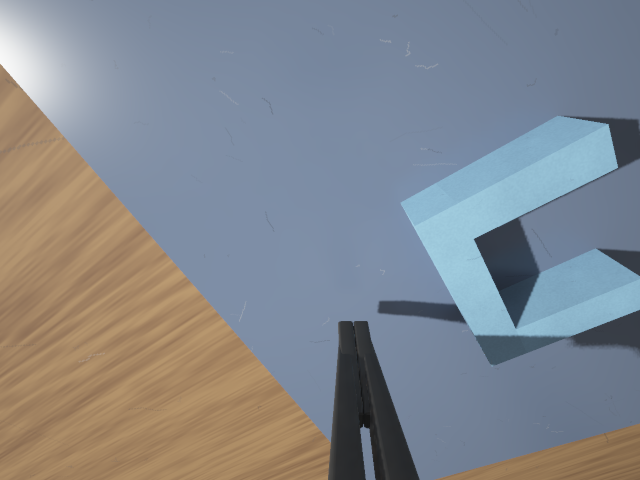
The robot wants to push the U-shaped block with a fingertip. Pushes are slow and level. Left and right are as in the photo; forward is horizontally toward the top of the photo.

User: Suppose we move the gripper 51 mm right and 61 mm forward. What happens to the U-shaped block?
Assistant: It slides, and turns clockwise by about 40° (seen from above).
